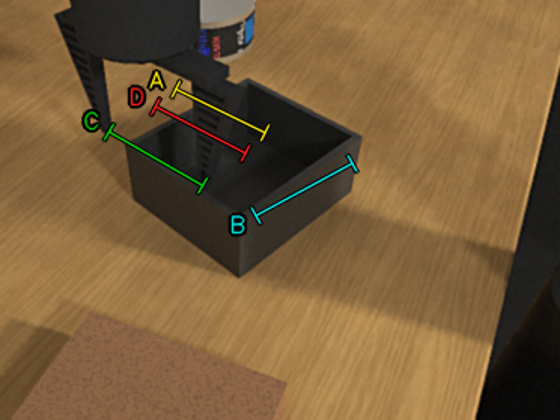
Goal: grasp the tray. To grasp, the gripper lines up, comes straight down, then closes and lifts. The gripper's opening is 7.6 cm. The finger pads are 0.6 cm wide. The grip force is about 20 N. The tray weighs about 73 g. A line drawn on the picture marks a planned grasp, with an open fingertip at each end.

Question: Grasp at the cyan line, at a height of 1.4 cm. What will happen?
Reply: It's held firmly, and lifts cleanly.
